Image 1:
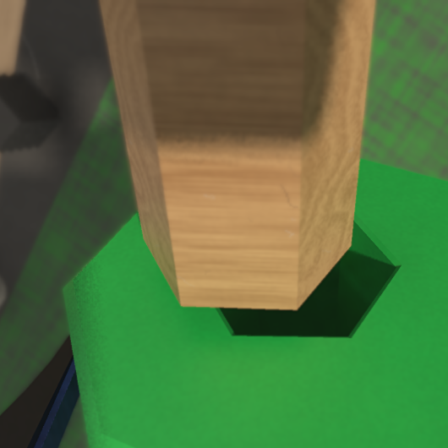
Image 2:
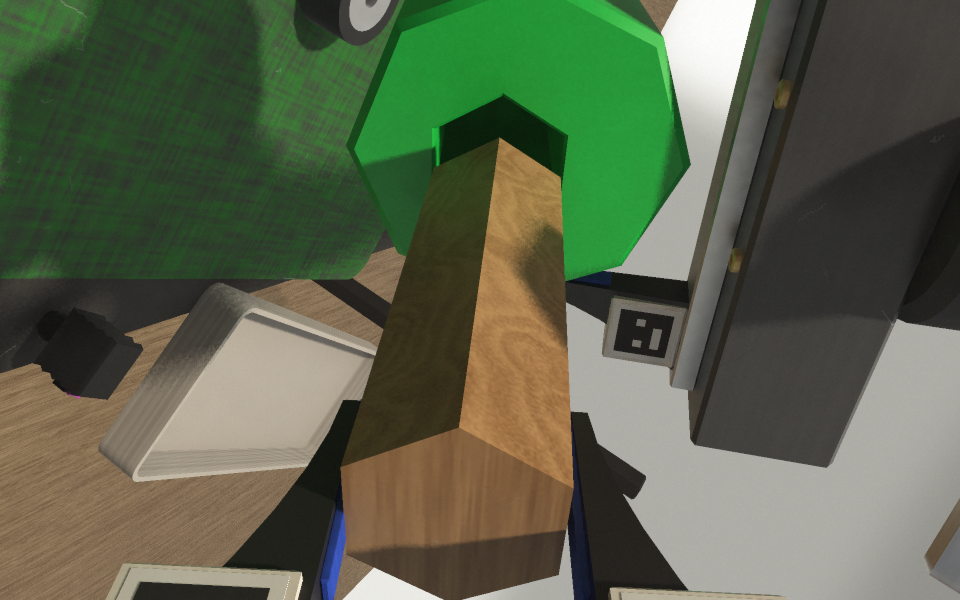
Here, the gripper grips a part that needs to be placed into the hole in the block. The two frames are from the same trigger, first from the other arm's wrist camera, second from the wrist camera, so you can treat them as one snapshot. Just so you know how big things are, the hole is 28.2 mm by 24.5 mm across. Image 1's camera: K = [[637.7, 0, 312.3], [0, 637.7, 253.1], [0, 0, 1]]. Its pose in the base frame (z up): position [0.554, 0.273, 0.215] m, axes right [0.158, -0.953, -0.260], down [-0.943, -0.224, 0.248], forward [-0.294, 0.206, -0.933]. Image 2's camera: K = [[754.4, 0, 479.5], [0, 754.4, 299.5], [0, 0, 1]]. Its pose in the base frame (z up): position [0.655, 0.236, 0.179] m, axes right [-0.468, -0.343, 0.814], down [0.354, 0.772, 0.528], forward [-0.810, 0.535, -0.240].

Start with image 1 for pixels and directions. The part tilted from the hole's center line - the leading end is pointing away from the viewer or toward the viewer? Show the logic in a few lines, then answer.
If it were straight, the part would be seen about 46° from end-on
It's seen about 49° from end-on
Its back end leans 49 - 46 = 3° away from the viewer, so its leading end points toward the viewer
Answer: toward
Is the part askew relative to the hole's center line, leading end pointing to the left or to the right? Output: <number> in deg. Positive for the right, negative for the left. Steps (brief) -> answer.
Leading end at x=247, y=242
20 mm back along its center line: x=241, y=109
If it were straight, that would be at x=237, y=113
The difference has a component of 4.5 px to the right
At about 8.9 px/mm, that's 4.5 / 8.9 = 0.5 mm
Its back end leans asin(0.5 / 20) = 1° that way, so its leading end points to the left
Answer: -1
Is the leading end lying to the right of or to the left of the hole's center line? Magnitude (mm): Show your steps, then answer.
Leading end at x=247, y=242, hole at x=294, y=262
Gap along the axis ≈ 3.6 mm
Pushed straight in, it lands at x=249, y=261
Its miss has a component of 45.6 px to the left
Scale that way ≈ 7.25 px/mm
Offset = 45.6 / 7.25 = 6.3 mm
Answer: 6.3 mm left
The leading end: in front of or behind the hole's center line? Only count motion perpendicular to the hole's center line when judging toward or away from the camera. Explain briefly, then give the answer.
Image 1: leading end at x=247, y=242, hole at x=294, y=262
Image 2: leading end at x=494, y=205, hole at x=497, y=167
Let g be the gap along the axis, d the offset away from image 1's camera, and s the offset to the right in image 1
s ≈ -6.3 mm
In image 1 it looks 2.8 mm out along the axis: 0.7 g + 0.71 d + 0.04 s = 2.8
In image 2 it looks -0.5 mm across the axis (right is positive): -1.0 d - 0.03 s = -0.5
Solving: g = 3.7 mm, d = 0.7 mm
Answer: behind
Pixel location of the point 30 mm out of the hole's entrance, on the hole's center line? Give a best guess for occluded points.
x=293, y=63
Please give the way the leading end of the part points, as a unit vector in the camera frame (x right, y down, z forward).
[-0.04, 0.74, 0.67]
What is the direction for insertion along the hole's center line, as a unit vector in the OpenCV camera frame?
[-0.01, 0.71, 0.70]
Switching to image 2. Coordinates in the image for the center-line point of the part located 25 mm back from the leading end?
x=486, y=271
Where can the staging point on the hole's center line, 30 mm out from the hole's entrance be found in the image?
x=497, y=245
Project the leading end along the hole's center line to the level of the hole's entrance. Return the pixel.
x=494, y=197
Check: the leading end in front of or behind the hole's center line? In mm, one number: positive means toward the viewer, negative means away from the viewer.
-6.3
